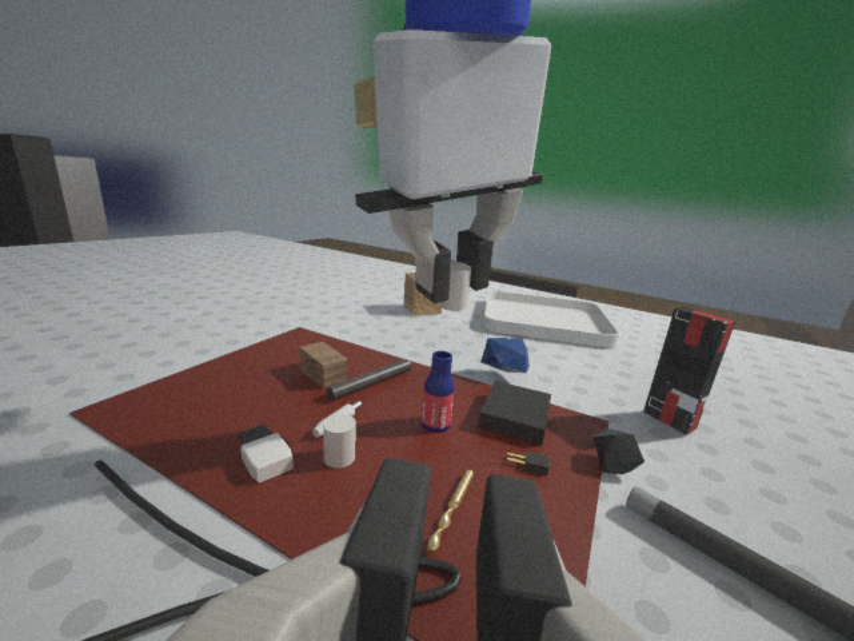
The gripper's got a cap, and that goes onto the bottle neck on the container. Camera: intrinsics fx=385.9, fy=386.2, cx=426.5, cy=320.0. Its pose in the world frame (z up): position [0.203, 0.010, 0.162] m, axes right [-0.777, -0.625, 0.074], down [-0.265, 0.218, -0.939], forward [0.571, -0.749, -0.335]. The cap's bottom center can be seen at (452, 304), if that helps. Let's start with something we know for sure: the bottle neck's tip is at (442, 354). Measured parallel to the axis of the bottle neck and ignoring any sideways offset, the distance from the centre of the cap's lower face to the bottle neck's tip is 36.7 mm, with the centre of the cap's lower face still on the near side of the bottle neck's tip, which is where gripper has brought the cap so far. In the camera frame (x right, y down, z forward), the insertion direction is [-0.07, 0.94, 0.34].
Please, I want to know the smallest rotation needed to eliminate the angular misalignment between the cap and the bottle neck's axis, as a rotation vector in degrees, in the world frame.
[7, 4, 0]

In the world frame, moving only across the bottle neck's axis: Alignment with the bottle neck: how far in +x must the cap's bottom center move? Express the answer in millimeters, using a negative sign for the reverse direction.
5.1

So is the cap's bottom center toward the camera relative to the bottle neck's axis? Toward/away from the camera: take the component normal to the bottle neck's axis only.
yes

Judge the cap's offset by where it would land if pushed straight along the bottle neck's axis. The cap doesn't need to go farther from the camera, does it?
Yes, it does.

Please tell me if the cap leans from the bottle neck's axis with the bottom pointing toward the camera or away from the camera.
away

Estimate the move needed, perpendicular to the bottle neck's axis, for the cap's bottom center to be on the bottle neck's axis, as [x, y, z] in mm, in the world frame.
[5.1, -1.5, 0.0]

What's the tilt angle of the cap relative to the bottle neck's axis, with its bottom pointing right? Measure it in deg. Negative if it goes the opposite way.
1

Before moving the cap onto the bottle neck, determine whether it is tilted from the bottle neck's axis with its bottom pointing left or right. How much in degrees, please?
right, 1°

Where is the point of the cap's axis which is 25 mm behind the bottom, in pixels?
(455, 267)

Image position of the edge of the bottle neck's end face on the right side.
(452, 355)

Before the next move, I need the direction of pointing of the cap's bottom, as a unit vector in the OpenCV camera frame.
[-0.04, 0.89, 0.46]

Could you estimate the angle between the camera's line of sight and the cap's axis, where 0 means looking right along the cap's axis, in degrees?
65°

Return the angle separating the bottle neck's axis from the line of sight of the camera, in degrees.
66°

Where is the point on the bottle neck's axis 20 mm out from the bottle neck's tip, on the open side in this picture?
(445, 326)

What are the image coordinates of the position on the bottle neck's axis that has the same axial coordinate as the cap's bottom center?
(447, 302)

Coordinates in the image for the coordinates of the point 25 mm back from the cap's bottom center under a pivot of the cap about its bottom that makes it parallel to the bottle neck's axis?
(456, 265)

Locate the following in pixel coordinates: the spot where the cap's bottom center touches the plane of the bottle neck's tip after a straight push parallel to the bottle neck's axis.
(447, 357)

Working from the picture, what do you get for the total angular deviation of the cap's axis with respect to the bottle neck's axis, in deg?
8°
